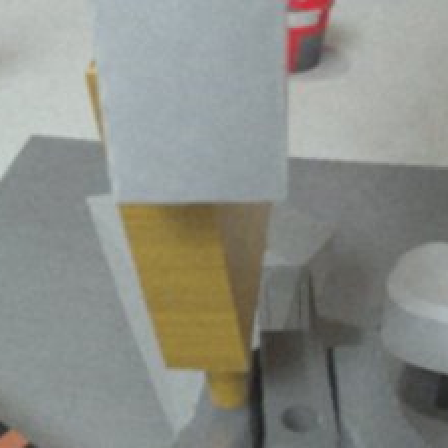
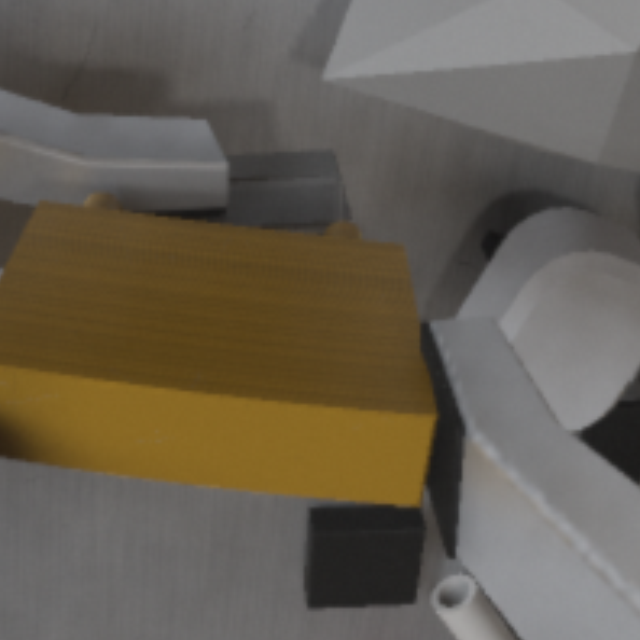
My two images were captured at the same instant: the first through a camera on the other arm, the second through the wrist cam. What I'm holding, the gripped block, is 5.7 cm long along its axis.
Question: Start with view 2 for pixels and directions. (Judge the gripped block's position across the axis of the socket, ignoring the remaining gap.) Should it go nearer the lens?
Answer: No
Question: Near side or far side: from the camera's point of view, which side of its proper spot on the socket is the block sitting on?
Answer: Near side
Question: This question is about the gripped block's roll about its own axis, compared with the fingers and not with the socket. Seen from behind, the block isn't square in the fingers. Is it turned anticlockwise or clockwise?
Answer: clockwise
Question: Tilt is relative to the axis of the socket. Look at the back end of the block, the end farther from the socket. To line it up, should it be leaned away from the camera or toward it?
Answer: Away
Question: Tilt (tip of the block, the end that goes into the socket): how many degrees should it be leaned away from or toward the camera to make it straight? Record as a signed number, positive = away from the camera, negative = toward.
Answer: -7°
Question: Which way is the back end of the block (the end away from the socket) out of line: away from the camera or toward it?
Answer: Toward it
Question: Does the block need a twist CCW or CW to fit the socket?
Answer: It needs a 9° twist CCW.
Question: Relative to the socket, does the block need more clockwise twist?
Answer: No.
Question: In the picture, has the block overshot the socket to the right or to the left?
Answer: It has overshot to the right.
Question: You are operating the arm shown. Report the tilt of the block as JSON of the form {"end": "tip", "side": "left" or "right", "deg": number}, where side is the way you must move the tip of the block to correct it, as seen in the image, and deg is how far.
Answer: {"end": "tip", "side": "left", "deg": 5}
